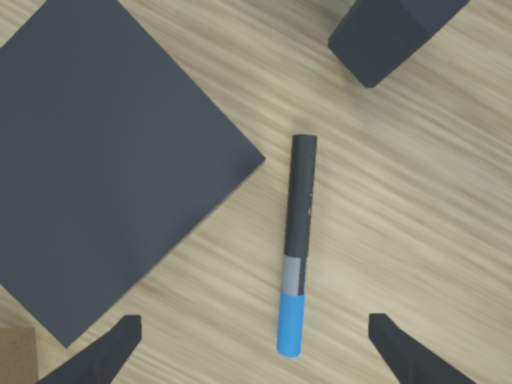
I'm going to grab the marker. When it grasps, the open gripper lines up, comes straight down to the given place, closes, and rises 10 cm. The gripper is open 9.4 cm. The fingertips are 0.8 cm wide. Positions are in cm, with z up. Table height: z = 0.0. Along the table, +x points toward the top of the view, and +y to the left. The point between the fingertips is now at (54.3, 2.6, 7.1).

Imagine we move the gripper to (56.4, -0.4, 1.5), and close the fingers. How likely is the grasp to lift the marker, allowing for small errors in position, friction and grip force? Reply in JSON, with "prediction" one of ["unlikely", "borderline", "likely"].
{"prediction": "unlikely"}

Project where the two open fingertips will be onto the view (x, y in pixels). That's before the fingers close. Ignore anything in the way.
(228, 243) and (379, 242)

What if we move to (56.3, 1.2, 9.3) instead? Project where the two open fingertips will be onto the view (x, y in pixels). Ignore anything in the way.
(155, 306) and (441, 304)

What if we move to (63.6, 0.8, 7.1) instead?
(182, 100) and (418, 98)

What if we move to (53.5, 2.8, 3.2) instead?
(167, 302) and (334, 301)
